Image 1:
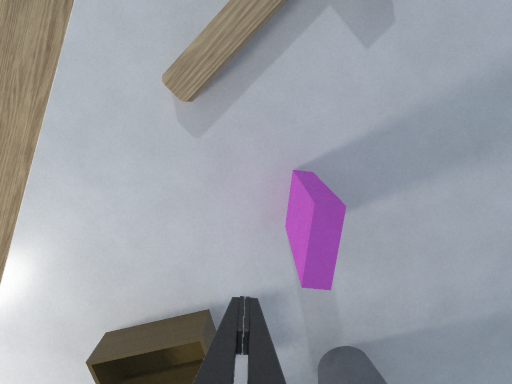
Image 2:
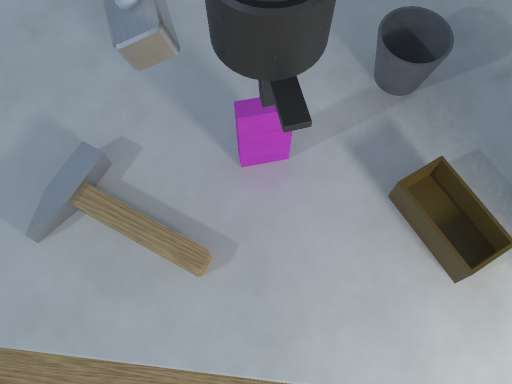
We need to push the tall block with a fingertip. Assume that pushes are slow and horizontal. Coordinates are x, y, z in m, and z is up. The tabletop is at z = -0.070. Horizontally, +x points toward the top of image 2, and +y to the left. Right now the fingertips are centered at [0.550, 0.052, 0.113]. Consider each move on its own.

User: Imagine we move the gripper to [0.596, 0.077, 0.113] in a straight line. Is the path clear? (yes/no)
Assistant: yes

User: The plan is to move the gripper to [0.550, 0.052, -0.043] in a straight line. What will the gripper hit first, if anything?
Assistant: The tall block

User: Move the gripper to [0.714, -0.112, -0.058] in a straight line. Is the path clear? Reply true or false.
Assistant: false
